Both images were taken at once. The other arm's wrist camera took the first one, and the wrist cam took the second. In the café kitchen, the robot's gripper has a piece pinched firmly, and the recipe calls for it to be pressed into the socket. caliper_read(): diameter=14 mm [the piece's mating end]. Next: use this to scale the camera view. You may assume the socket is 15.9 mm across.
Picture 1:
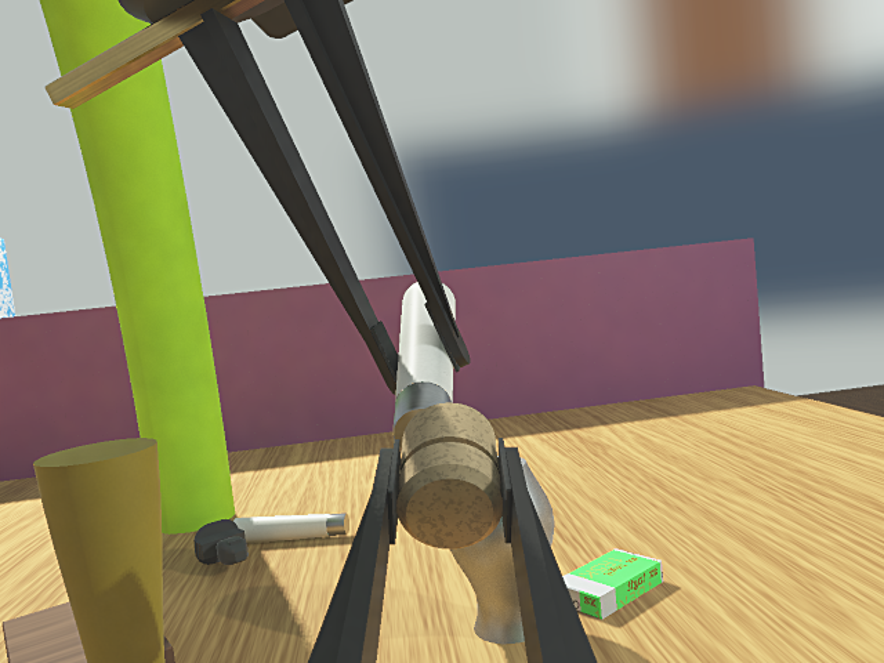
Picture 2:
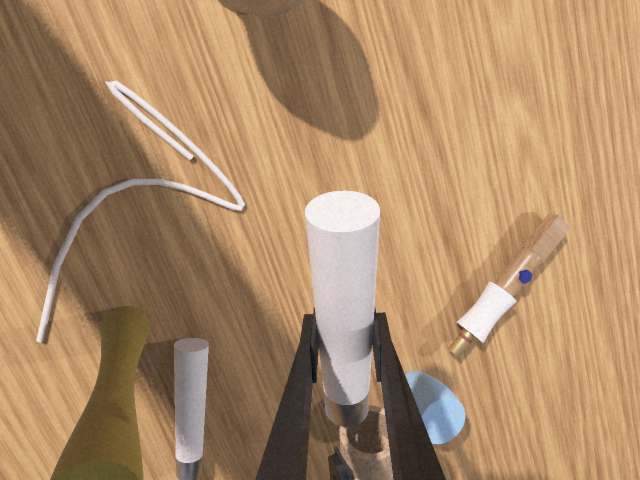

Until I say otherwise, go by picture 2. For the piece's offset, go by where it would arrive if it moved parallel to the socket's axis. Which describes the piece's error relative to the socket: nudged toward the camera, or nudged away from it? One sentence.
It's nudged away from the camera.
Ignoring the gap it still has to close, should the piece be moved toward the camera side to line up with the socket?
Yes
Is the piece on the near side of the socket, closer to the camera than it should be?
No
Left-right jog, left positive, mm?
-7.6 mm
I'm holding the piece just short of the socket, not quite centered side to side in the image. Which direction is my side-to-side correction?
Rightward.
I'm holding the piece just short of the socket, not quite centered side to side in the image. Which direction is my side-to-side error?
Leftward.
